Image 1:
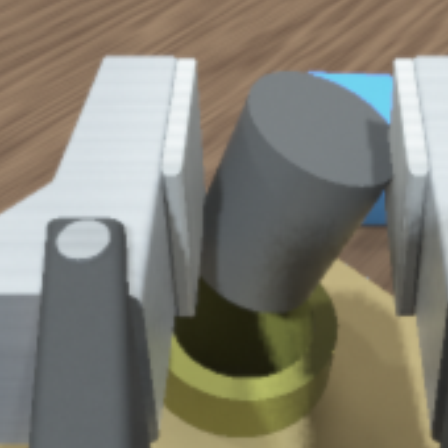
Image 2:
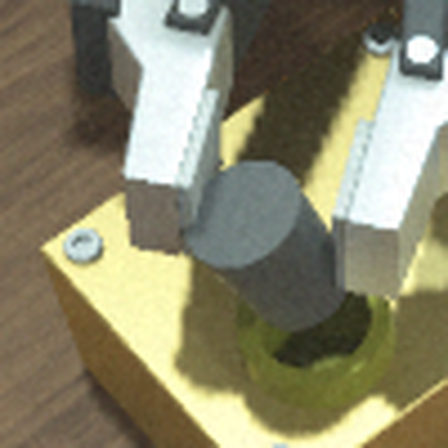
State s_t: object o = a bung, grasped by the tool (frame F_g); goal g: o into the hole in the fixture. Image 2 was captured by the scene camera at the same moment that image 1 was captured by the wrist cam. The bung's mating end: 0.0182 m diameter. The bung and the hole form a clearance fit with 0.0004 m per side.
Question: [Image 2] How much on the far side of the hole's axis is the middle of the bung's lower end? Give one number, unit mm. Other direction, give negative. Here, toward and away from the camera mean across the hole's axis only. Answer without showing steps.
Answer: 0.0
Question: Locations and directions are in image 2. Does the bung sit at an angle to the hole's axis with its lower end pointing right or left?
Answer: right
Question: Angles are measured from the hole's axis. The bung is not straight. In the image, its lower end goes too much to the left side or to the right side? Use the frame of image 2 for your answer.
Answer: right
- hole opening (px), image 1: [243, 317]
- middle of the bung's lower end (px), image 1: [252, 257]
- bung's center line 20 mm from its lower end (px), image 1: [317, 141]
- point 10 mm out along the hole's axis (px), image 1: [250, 265]
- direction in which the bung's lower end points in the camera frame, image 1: [-0.39, 0.78, 0.49]
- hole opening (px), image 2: [313, 318]
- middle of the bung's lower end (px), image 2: [302, 284]
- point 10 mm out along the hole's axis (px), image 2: [305, 287]
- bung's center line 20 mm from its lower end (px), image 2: [249, 221]
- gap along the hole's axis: 11.2 mm
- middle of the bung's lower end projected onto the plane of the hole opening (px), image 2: [312, 318]
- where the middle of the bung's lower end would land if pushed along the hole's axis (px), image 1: [244, 317]
